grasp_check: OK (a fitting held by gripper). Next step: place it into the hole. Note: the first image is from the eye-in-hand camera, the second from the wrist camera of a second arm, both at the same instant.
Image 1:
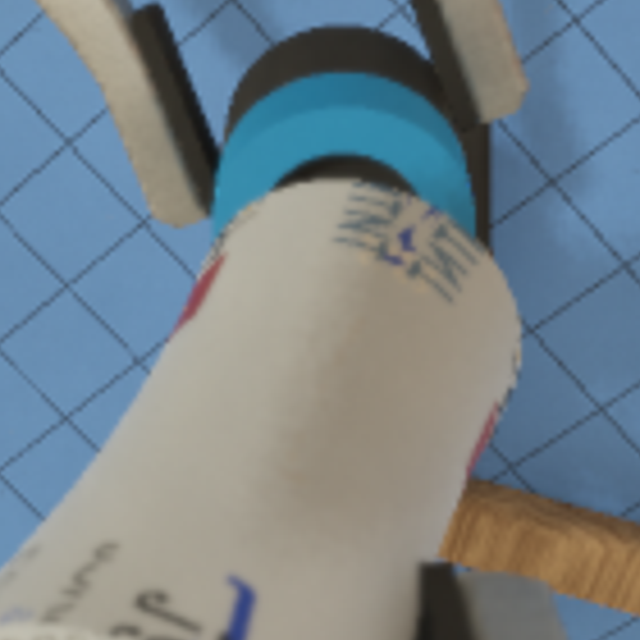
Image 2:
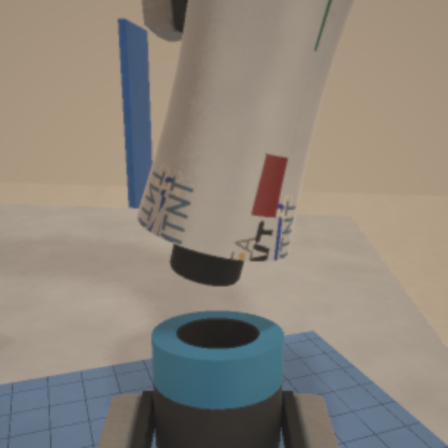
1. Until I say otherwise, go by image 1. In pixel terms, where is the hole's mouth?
(341, 228)
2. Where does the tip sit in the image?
(373, 287)
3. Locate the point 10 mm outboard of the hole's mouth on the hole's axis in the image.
(343, 277)
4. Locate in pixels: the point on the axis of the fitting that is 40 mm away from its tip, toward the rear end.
(243, 557)
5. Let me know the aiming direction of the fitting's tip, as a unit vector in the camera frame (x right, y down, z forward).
[0.36, -0.43, 0.82]
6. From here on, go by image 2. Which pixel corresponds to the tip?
(204, 271)
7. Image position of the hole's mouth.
(217, 332)
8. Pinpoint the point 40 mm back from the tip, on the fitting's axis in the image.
(259, 44)
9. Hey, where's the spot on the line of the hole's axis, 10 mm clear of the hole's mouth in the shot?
(217, 282)
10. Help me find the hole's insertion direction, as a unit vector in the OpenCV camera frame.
[0.00, 0.96, 0.26]
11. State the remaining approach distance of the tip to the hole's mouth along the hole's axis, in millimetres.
11.9 mm
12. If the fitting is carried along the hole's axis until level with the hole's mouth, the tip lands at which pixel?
(204, 330)
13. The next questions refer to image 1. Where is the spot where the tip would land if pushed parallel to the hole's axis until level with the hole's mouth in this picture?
(369, 227)
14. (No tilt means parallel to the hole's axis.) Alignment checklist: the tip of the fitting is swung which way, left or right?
right
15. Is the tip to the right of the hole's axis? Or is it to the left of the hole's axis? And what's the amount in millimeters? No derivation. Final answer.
Right, 2.7 mm
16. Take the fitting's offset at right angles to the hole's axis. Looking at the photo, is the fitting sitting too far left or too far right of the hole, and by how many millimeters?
Too far right, 2.7 mm
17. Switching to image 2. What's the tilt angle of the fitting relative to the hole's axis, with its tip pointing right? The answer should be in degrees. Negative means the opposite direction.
-13
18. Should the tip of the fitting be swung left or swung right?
It should be swung right.
